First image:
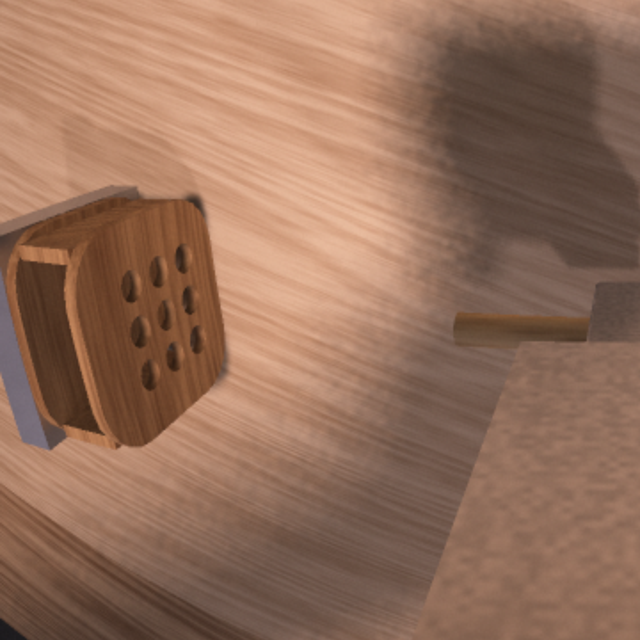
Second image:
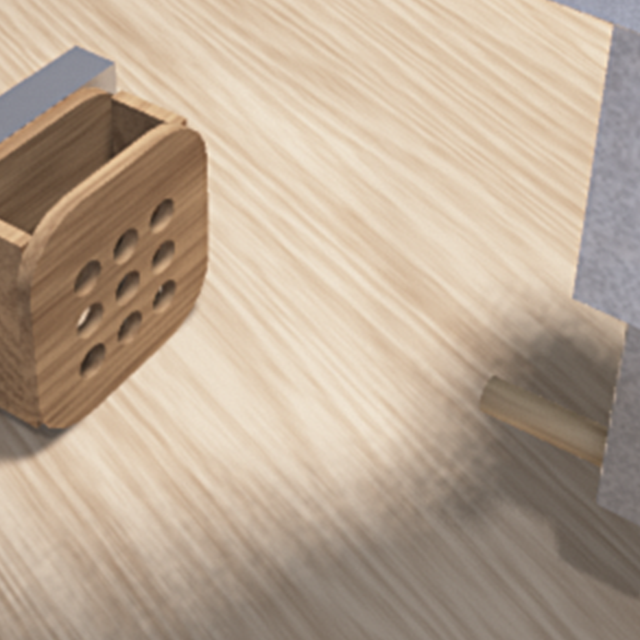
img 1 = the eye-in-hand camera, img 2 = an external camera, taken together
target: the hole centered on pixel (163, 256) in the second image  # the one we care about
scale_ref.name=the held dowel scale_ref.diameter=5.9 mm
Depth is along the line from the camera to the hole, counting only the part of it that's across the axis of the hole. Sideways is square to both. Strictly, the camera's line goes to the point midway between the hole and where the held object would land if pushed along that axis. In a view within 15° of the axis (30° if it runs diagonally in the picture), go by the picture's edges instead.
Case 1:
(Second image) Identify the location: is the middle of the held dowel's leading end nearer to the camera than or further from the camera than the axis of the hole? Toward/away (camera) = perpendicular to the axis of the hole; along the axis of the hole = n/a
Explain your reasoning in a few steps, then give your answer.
The second image: tip at [488, 393], hole at [163, 256]
The first image: tip at [458, 329], hole at [158, 271]
Let g be the gap along the axis, d the offset away from the second image's camera, and s the offset downward in the second image
s ≈ -3.1 mm
In the second image it looks 57.4 mm out along the axis: 0.87 g + 0.49 d = 57.4
In the first image it looks 6.6 mm across the axis (down is positive): -0.88 d + 0.48 s = 6.6
Solving: g = 71.2 mm, d = -9.2 mm
Final answer: Nearer
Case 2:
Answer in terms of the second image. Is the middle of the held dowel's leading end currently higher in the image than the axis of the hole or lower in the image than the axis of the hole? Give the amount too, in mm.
Higher, 3.1 mm
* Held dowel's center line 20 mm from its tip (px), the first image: [572, 334]
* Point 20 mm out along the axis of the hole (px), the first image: [232, 278]
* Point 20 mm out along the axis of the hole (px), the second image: [250, 298]
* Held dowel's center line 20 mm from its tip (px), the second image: [597, 444]
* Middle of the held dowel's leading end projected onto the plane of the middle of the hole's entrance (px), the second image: [149, 230]
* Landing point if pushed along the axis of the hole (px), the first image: [137, 302]
